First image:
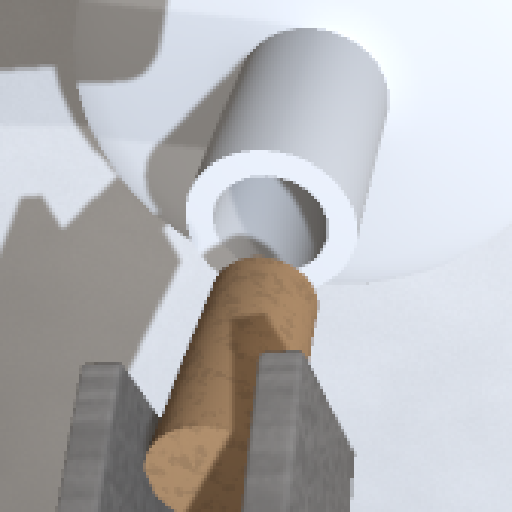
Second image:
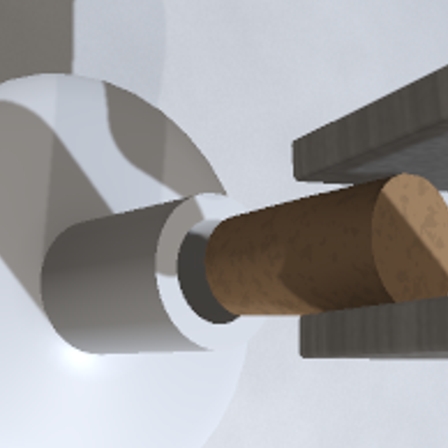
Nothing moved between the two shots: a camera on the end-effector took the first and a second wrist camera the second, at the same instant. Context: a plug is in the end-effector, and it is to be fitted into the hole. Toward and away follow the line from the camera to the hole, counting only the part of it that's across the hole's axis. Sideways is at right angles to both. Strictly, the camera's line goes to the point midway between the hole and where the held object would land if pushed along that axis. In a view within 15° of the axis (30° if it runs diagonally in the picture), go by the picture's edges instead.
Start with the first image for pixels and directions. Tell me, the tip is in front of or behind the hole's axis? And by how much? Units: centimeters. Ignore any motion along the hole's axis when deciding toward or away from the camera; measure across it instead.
behind, 0.30 cm
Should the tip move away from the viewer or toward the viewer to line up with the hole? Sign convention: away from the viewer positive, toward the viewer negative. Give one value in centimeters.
-0.30
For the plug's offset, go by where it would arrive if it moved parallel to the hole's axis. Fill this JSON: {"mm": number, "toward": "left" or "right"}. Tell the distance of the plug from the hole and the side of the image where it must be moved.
{"mm": 1.9, "toward": "left"}
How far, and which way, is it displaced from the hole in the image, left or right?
1.9 mm right
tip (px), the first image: (265,299)
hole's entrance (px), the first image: (270,224)
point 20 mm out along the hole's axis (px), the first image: (233,342)
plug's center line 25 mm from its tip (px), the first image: (217,466)
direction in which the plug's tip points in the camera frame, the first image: [0.01, -0.68, 0.73]
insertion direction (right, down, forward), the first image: [0.01, -0.68, 0.73]
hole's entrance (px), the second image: (217,271)
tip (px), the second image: (243,265)
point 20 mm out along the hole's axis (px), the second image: (331,256)
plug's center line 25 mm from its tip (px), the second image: (404,244)
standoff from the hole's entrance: 0.89 cm
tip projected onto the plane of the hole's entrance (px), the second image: (196,272)
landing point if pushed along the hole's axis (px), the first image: (279,249)
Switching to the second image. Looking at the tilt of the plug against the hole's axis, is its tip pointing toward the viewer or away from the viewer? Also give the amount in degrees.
0°
